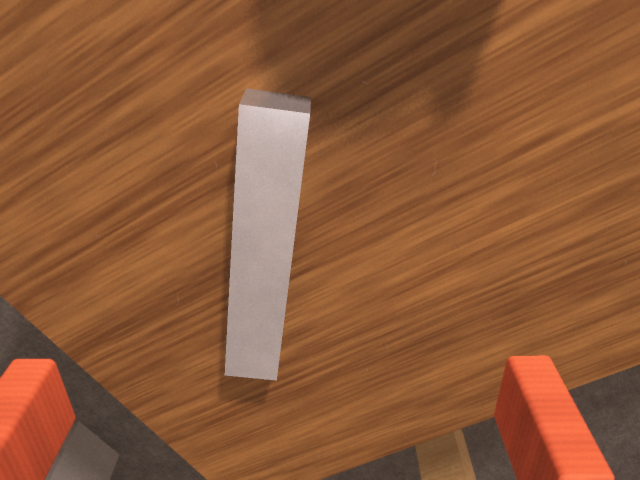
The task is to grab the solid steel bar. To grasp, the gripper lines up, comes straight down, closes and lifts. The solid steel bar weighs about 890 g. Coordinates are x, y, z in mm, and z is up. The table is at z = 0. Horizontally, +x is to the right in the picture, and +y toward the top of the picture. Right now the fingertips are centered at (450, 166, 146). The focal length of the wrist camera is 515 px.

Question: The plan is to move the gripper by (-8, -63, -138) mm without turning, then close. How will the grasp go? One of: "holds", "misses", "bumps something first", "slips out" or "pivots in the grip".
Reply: holds
